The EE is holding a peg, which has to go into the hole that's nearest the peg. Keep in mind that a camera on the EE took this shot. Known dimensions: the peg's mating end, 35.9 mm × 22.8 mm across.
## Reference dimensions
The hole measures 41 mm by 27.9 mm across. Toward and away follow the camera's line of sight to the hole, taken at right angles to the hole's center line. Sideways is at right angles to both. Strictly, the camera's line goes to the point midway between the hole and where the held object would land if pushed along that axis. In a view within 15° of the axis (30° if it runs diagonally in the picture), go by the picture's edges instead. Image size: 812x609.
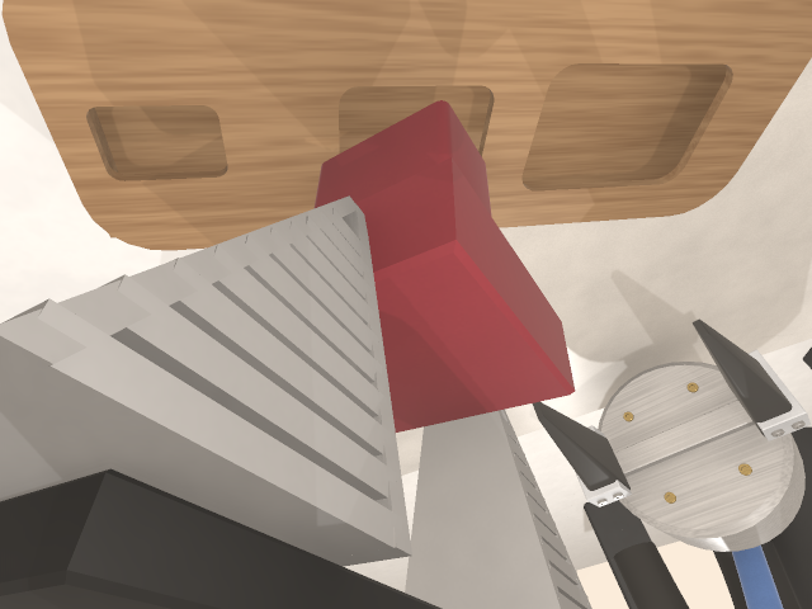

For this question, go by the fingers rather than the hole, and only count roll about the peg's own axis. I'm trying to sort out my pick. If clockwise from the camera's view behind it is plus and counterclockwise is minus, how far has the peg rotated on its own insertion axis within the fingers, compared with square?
-3°
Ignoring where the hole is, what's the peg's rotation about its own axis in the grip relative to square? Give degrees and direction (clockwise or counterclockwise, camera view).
3° counterclockwise
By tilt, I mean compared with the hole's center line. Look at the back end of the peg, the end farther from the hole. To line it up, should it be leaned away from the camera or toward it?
Toward it
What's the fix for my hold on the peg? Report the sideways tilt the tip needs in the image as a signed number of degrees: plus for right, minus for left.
-15°
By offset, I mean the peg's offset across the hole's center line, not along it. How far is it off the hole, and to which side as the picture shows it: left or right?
6 mm to the left
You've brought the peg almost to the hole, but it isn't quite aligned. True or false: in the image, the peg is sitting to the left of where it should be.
True
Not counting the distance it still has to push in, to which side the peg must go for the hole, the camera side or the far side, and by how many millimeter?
To the far side, 3 mm.
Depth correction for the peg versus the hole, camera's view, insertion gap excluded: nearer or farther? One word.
farther
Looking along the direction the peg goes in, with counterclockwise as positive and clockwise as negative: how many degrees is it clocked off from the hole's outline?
38°
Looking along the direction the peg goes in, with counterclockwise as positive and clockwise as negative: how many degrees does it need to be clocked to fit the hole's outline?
-38°
